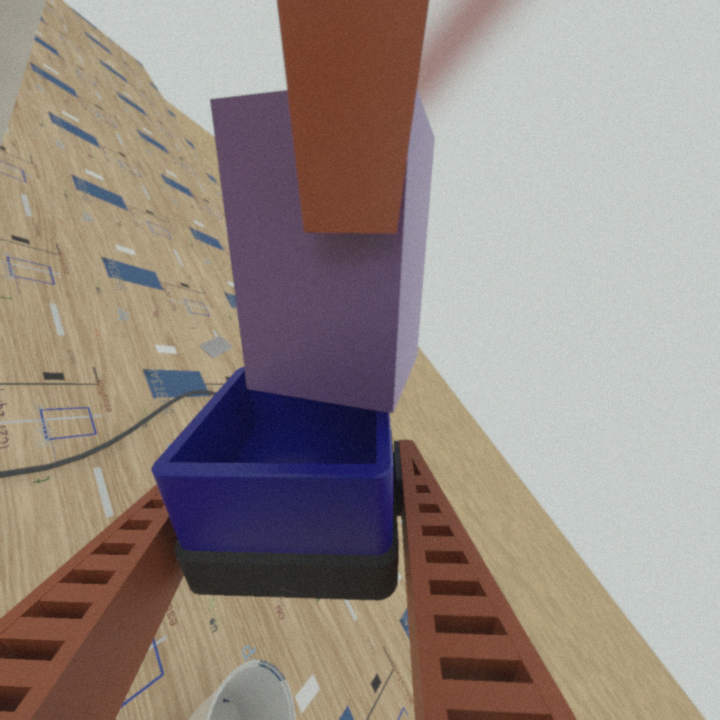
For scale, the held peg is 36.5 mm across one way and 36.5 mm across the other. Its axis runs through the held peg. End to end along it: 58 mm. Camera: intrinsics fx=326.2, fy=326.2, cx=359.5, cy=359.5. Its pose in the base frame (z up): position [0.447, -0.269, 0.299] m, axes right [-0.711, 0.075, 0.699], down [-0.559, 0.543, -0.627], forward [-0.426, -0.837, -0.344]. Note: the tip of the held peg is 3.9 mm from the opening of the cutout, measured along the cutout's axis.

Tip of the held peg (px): (342,370)
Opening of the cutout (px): (294,405)
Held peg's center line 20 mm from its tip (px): (342,298)
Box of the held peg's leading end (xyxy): [247, 343, 417, 413]
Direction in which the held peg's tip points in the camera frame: [-0.01, 0.93, 0.37]
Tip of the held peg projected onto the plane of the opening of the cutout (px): (343,382)
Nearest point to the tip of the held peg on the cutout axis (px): (292,392)
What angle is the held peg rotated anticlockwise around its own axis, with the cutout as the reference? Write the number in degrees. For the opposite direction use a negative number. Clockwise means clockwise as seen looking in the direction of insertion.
-14
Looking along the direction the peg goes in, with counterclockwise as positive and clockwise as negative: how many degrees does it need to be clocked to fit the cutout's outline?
14°
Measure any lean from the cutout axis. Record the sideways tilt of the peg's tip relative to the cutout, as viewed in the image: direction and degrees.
Left, 3°
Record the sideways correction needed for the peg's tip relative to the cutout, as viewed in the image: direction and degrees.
Right, 3°
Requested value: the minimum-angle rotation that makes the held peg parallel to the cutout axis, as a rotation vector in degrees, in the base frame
[-2, 3, 2]
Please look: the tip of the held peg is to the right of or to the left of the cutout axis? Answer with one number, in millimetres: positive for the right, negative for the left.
13.5
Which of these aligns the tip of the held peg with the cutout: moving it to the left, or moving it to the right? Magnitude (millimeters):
Left, 13.5 mm
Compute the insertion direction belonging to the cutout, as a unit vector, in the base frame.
[-0.71, 0.15, -0.69]
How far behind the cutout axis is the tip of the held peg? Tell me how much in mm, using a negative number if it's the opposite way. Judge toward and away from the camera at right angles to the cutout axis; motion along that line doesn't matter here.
9.3
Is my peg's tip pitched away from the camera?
No.
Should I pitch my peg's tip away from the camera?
Yes.
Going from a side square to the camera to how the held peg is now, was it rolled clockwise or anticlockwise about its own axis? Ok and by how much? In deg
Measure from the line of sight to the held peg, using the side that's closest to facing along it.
Clockwise, 20 deg
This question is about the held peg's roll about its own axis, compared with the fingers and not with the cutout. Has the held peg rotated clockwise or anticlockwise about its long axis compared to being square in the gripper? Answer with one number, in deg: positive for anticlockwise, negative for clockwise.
-21
